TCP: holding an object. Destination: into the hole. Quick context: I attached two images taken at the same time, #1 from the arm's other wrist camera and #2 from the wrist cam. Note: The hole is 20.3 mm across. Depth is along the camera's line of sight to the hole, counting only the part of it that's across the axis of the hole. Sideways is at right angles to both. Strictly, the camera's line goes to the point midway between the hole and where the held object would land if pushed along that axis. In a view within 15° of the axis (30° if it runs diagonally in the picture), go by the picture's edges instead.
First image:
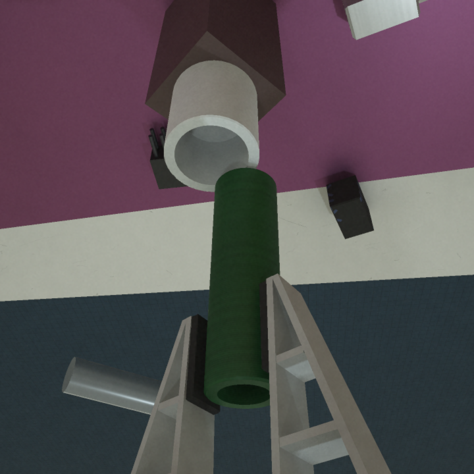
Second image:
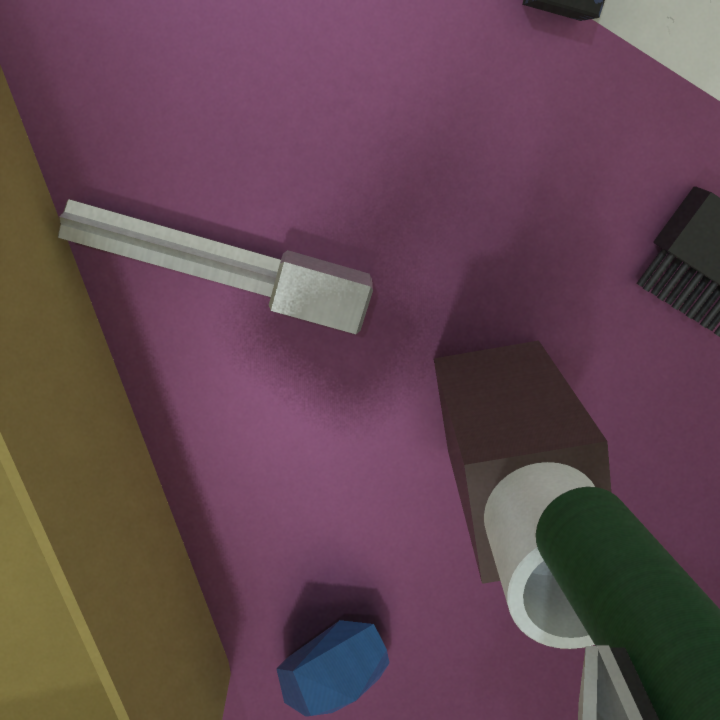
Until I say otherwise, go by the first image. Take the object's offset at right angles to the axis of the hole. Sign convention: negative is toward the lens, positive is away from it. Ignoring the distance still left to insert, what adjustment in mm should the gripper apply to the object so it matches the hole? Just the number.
-11

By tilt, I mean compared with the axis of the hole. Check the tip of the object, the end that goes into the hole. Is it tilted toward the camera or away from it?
Toward the camera

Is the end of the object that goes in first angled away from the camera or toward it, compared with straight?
toward

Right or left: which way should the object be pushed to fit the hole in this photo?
It should be pushed to the left.

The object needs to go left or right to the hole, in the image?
Left
